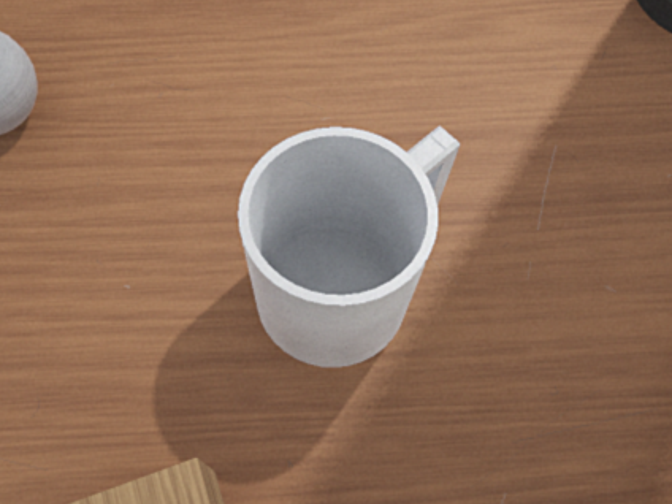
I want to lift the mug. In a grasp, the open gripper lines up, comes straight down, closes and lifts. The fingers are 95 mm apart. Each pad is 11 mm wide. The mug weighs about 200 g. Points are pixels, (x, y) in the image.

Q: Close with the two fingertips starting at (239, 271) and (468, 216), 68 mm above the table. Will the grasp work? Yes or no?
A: Yes
